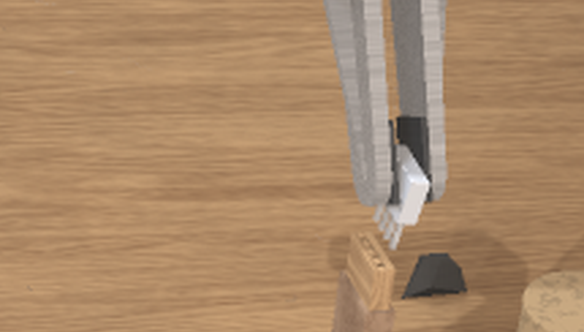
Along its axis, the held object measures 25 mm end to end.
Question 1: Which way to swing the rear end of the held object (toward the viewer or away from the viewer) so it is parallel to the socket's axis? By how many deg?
1° toward
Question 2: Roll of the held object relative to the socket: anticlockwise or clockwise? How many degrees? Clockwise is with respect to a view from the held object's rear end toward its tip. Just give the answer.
0°
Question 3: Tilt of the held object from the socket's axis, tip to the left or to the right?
Left
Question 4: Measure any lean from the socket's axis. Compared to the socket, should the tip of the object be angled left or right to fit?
Right.
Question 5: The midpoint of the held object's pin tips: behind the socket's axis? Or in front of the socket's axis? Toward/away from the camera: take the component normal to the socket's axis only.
Behind
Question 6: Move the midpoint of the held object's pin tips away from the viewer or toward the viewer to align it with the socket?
Toward
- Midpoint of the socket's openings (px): (373,251)
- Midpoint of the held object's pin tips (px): (383,233)
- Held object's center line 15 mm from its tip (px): (399,192)
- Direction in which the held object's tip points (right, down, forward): [-0.28, 0.85, 0.45]
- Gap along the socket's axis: 3.4 mm
